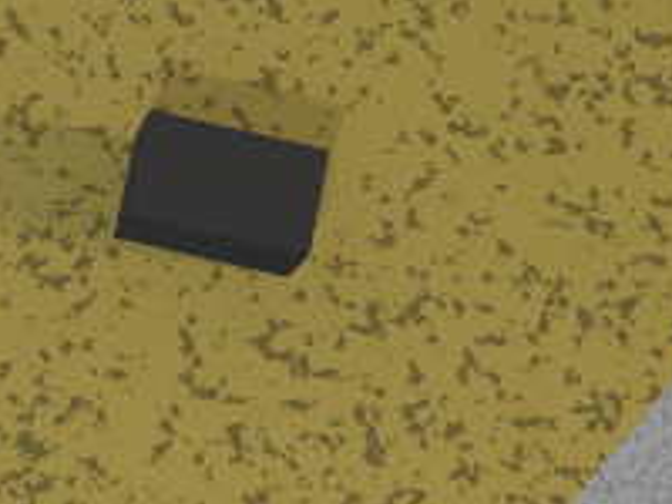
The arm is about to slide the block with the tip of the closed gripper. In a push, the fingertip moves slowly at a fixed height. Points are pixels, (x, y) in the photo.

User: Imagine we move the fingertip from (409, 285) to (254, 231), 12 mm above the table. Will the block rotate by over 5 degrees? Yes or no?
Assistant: Yes
